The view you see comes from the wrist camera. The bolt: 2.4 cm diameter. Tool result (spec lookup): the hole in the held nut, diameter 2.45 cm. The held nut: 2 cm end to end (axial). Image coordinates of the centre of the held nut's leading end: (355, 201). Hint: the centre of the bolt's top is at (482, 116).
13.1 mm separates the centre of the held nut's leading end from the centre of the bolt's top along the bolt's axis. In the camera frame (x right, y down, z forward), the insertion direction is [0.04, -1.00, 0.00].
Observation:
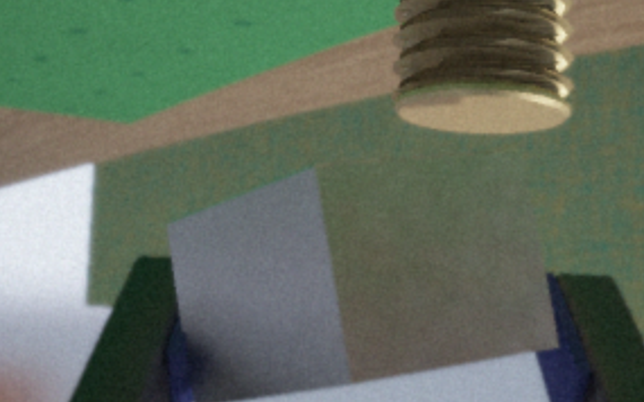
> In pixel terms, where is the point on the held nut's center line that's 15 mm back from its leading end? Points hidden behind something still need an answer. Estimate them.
(378, 329)
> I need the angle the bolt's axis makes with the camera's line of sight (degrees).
77
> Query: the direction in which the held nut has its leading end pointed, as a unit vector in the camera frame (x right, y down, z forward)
[-0.16, -0.98, 0.08]
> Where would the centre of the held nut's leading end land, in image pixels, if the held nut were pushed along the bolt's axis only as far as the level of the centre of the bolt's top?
(360, 91)
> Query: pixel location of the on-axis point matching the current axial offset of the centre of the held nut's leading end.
(479, 216)
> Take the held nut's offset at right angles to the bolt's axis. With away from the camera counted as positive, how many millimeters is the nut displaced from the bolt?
-10.8 mm
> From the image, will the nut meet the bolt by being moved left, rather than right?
No
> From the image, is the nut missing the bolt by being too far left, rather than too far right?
Yes
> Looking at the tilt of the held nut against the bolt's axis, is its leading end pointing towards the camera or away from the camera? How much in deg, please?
3° away
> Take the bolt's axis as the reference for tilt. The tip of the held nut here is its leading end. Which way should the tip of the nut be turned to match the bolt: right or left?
Right
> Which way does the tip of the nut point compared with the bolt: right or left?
Left
